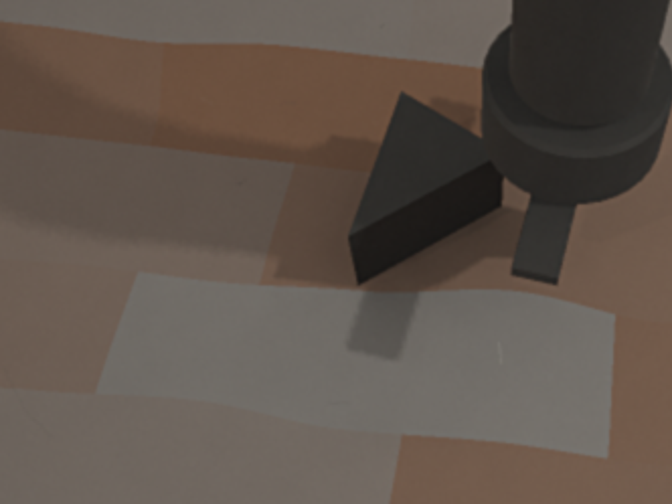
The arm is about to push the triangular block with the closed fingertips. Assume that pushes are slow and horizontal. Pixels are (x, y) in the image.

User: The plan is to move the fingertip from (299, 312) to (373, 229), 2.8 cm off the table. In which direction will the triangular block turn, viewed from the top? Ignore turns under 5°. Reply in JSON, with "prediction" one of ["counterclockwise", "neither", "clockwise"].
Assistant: {"prediction": "neither"}
